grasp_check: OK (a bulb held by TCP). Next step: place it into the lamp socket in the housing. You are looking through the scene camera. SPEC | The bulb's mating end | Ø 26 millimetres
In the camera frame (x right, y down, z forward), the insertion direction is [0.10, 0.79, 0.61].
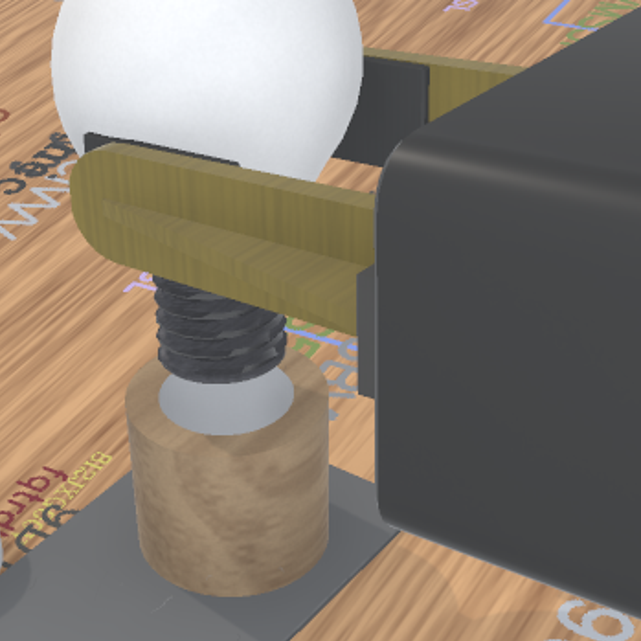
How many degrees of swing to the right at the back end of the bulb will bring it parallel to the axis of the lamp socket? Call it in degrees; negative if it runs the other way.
0.3
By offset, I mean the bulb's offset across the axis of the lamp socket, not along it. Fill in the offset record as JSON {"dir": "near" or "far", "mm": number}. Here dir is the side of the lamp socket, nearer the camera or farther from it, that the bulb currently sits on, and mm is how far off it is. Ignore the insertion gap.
{"dir": "near", "mm": 1.9}
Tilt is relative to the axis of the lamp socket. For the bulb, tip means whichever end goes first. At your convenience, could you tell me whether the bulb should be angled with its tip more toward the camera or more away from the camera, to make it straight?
Away
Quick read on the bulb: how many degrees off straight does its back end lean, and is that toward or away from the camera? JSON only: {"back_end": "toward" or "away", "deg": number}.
{"back_end": "away", "deg": 7.4}
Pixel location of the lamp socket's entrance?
x=226, y=394
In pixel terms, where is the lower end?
x=222, y=355
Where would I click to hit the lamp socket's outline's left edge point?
x=158, y=397
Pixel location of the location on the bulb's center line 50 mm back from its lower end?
x=208, y=112
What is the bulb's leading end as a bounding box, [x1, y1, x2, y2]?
[163, 329, 282, 384]
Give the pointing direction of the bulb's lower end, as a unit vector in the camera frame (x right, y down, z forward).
[0.10, 0.86, 0.50]
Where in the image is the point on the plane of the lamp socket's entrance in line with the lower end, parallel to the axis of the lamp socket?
x=225, y=399
